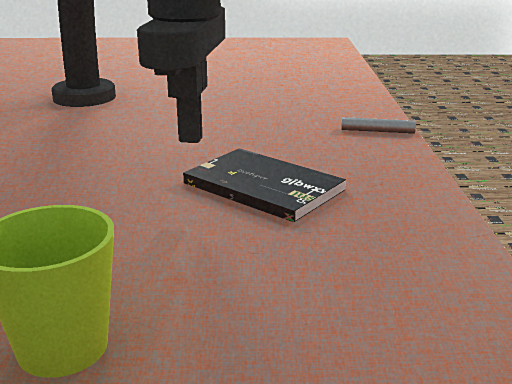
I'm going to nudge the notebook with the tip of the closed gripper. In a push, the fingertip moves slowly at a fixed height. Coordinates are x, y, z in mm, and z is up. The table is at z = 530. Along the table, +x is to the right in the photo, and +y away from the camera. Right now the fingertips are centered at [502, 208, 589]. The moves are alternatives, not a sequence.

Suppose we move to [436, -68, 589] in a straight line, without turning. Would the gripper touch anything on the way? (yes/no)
yes

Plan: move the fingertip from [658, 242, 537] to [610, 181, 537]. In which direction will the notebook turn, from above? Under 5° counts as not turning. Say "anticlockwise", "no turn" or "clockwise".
clockwise

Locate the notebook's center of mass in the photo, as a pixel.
[263, 181]

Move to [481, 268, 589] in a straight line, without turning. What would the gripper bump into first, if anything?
Nothing

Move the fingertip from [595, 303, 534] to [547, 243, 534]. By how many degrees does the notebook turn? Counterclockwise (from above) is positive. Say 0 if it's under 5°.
32

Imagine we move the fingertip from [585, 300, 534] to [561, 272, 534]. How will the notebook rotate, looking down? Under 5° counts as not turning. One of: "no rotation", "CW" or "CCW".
CCW
